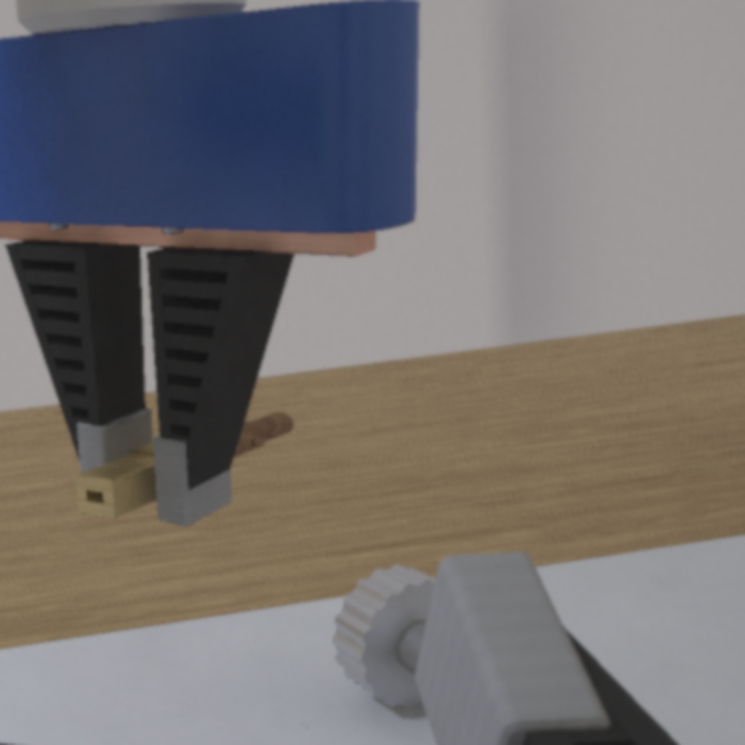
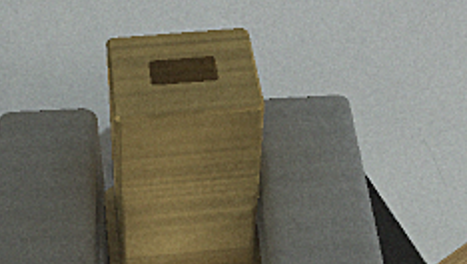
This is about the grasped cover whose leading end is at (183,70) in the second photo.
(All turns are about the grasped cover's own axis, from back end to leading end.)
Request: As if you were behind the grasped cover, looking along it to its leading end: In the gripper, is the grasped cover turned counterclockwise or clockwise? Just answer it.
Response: clockwise
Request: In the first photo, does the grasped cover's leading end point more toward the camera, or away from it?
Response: toward
